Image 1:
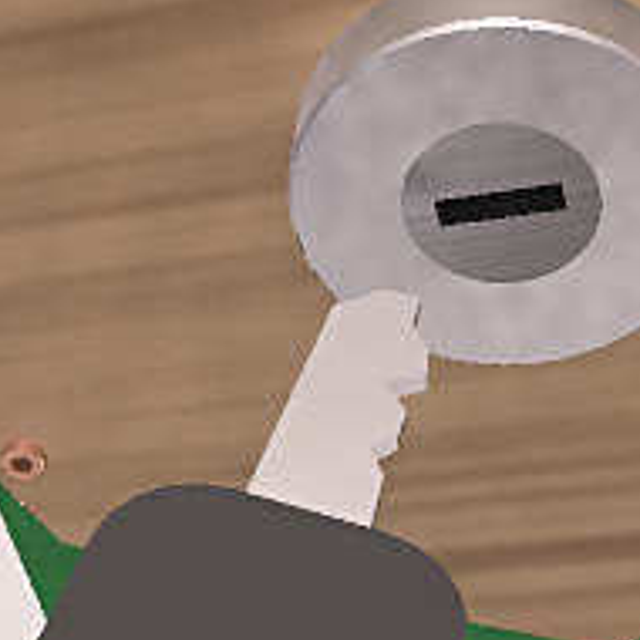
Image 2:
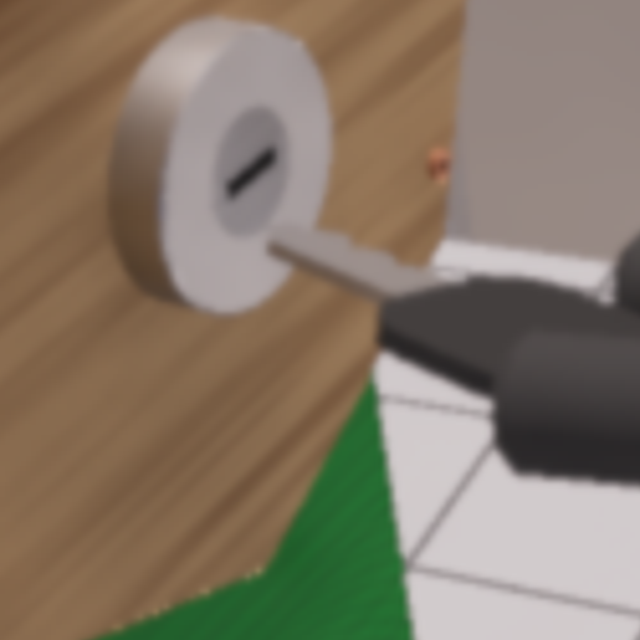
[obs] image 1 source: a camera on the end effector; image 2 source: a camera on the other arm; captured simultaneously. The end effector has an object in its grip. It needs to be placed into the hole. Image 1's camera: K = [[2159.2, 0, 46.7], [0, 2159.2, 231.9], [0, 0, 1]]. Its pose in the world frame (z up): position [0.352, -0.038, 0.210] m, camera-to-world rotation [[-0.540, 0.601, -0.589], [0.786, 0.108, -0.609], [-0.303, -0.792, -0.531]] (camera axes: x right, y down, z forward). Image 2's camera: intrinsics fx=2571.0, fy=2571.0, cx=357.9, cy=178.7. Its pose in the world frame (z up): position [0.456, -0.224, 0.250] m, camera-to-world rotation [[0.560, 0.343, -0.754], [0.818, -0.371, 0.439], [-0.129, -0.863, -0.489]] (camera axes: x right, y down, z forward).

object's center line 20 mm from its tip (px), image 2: (412, 290)
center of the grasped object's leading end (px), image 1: (402, 302)
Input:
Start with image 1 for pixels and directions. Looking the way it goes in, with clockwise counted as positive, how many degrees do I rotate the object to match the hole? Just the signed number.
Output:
-17
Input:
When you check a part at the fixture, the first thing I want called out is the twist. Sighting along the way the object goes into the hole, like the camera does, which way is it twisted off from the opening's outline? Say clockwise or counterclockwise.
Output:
clockwise
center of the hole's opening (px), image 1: (500, 204)
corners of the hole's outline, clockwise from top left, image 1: (433, 200), (561, 182), (567, 209), (440, 227)
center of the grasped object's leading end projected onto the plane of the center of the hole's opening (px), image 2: (215, 217)
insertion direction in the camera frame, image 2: [-0.84, -0.17, 0.52]
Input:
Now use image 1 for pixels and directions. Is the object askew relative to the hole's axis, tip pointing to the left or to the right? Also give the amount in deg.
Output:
right, 13°
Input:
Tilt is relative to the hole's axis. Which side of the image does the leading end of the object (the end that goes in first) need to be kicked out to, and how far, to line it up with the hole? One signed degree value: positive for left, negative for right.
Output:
13°
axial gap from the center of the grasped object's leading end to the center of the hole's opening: 8.2 mm
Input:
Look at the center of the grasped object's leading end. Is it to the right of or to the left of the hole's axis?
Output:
left
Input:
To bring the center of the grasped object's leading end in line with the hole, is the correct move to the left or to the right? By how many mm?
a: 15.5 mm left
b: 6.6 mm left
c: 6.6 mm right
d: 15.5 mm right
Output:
c
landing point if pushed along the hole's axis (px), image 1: (408, 235)
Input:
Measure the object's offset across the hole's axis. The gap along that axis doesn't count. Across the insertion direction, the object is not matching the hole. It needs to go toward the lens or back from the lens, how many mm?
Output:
Toward the lens, 3.4 mm.
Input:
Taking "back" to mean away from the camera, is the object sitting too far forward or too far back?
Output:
too far back
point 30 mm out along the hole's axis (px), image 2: (488, 221)
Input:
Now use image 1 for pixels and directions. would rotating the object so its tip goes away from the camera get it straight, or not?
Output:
yes
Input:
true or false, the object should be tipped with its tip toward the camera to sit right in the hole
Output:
false
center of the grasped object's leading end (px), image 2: (278, 231)
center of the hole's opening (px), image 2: (251, 172)
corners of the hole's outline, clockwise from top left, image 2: (224, 183), (273, 142), (277, 162), (228, 203)
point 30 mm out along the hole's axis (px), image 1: (489, 479)
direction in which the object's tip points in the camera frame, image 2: [-0.70, -0.28, 0.66]
